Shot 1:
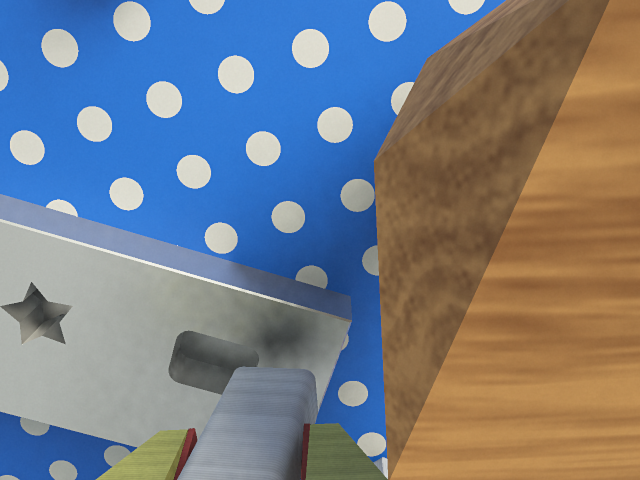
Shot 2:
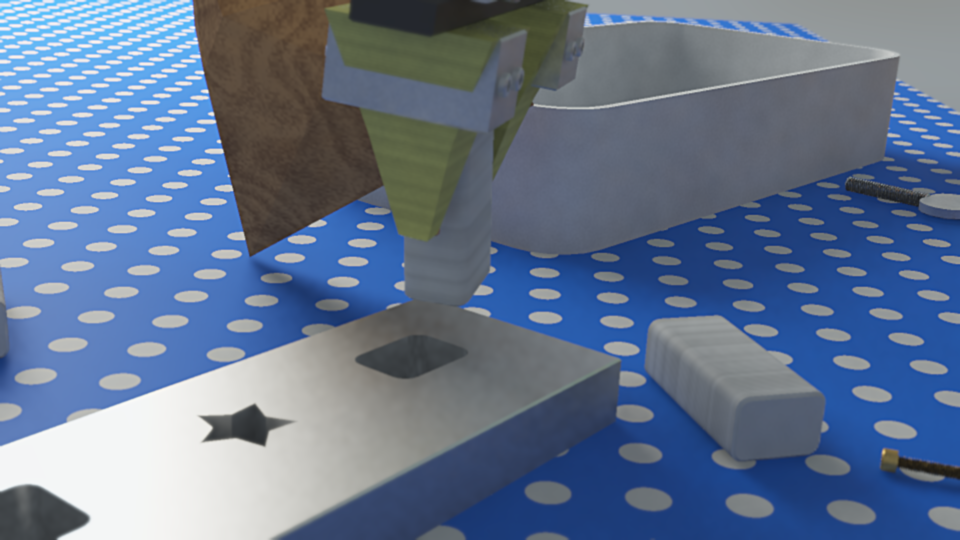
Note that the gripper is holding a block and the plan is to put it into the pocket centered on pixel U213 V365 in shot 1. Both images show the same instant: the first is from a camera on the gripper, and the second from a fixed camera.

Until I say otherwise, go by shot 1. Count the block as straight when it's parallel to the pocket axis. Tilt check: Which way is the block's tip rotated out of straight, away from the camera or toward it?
The tip is rotated 4° toward the camera.
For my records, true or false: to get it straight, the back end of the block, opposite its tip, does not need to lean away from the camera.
True
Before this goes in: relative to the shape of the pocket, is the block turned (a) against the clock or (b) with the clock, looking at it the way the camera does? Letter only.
a
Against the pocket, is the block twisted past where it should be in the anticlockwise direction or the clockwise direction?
anticlockwise
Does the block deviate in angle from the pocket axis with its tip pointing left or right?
Right
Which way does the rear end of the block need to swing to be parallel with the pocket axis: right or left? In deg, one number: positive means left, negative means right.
-8
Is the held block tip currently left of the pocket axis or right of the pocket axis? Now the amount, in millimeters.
Right, 17.2 mm
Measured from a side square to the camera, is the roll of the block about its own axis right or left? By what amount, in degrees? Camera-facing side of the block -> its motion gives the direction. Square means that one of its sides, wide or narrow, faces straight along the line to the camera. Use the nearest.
Left, 23°
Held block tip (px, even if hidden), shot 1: (276, 391)
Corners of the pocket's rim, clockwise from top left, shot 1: (179, 327), (262, 350), (246, 401), (165, 379)
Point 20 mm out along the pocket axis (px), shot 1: (197, 411)
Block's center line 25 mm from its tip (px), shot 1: (248, 463)
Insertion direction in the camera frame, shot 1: [0.02, -0.34, 0.94]
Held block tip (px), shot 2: (448, 283)
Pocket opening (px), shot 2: (412, 355)
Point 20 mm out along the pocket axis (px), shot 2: (414, 266)
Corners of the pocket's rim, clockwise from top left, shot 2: (347, 359), (417, 332), (475, 351), (406, 382)
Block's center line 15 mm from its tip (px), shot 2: (448, 222)
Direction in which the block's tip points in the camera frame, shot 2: [-0.02, 0.89, 0.45]
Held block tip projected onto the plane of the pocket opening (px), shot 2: (446, 329)
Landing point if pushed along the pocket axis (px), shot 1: (280, 367)
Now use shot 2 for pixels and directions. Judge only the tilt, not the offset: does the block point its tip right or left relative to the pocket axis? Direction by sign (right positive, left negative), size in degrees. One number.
2
